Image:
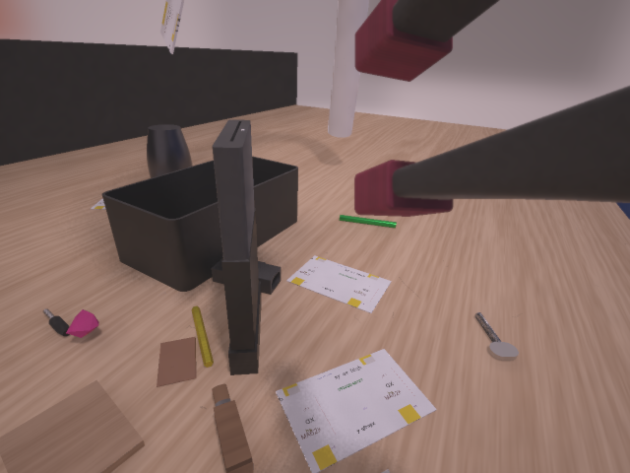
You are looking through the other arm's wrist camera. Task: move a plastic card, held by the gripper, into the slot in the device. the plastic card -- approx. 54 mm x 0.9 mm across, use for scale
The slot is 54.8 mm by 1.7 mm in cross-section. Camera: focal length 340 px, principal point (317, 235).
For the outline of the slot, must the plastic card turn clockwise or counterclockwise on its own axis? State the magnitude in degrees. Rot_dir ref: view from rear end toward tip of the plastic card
Clockwise, 20 degrees

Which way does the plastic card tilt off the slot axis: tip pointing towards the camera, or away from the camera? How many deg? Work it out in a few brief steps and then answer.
If it were straight, the plastic card would be seen about 90° from end-on
It's seen about 83° from end-on
Its rear end leans 90 - 83 = 7° towards the camera, so its tip points away from the camera
=> Away, 7 degrees

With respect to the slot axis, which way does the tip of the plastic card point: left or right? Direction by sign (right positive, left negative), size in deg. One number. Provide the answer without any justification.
-20

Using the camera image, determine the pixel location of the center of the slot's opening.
(236, 130)

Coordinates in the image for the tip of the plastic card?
(165, 42)

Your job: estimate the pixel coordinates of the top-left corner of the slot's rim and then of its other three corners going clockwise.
(238, 121), (241, 121), (233, 141), (229, 141)

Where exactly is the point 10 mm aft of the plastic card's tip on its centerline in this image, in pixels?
(170, 18)

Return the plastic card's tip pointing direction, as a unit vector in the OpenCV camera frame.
[-0.40, 0.81, 0.43]

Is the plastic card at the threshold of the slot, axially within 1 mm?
No

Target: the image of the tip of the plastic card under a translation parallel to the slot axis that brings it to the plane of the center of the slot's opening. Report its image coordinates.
(179, 135)
